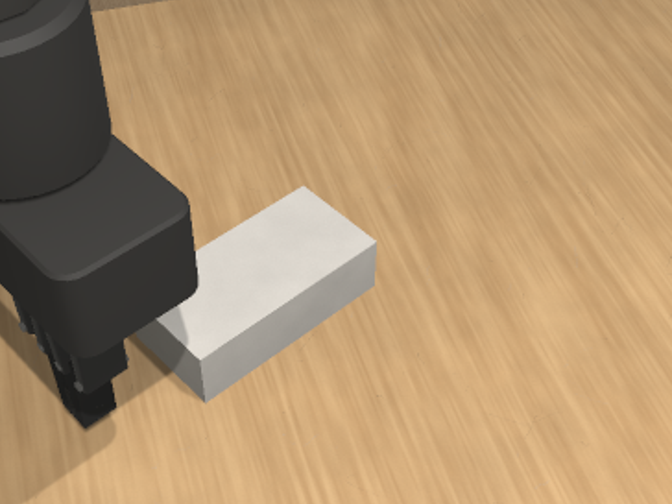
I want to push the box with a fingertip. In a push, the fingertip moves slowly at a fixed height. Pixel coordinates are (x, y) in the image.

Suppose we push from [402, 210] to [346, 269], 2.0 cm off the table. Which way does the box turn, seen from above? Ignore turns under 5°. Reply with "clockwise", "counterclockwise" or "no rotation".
clockwise
